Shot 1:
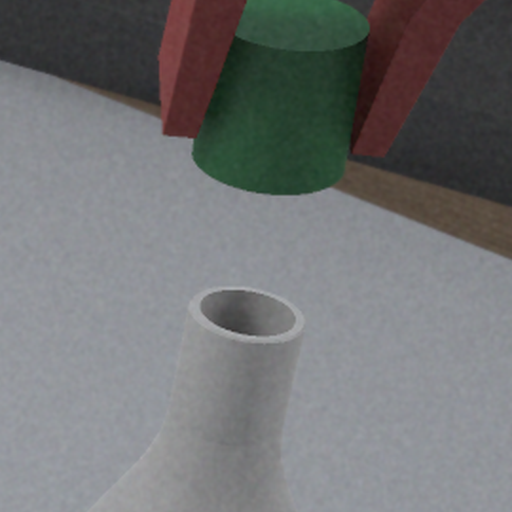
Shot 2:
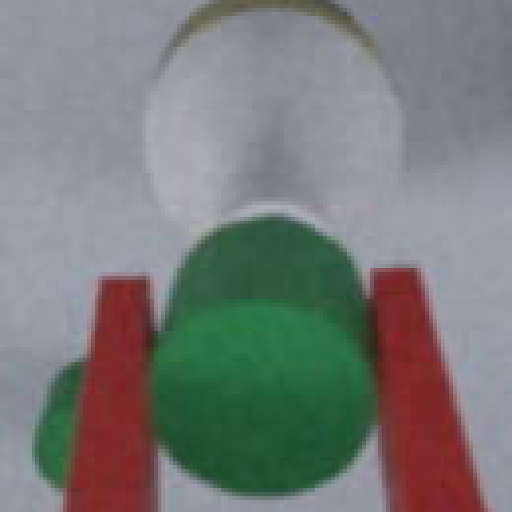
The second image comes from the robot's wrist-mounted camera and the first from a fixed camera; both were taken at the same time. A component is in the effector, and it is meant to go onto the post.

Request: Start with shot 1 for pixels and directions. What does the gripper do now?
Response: Tilt the component's tail end 2.3° to the right, pivoting on its leading end. Shift the component 1.5 mm to the right and 3.9 mm toward the viewer. Then slide it straight on.
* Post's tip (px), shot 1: x=247, y=312
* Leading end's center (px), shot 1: x=267, y=162
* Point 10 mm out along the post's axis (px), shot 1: x=260, y=250
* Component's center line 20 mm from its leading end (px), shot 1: x=288, y=29
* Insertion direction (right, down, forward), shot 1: [-0.07, 0.85, 0.53]
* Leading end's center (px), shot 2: x=269, y=306
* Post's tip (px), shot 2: x=274, y=263
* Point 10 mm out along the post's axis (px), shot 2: x=275, y=296
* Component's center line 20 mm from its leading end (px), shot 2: x=261, y=397
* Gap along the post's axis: 21.5 mm
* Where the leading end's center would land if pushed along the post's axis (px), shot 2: x=268, y=232
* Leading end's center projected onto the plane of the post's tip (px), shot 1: x=239, y=298
